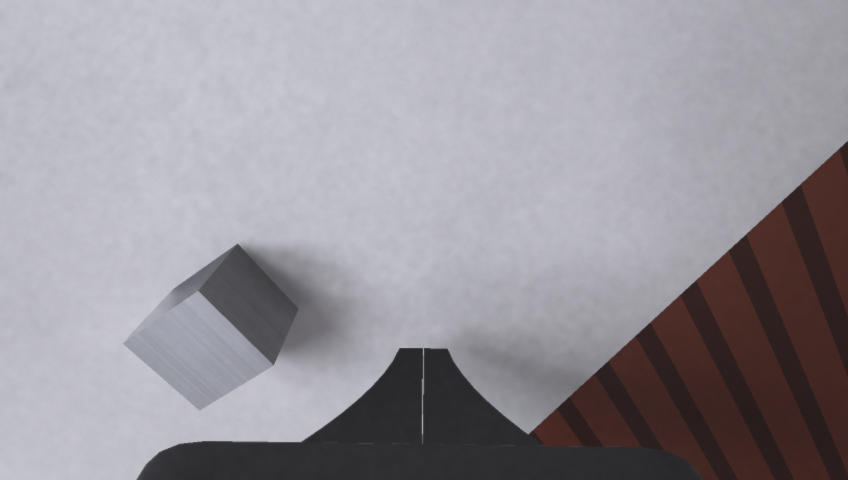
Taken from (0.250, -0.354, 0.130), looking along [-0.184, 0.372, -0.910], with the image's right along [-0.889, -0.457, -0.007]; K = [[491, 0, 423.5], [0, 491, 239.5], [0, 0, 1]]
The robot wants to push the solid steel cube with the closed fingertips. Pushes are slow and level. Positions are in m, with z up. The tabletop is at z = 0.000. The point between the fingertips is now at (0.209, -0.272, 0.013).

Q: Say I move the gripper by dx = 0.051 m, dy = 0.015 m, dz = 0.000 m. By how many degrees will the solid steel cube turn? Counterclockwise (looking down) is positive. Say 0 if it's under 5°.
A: 0
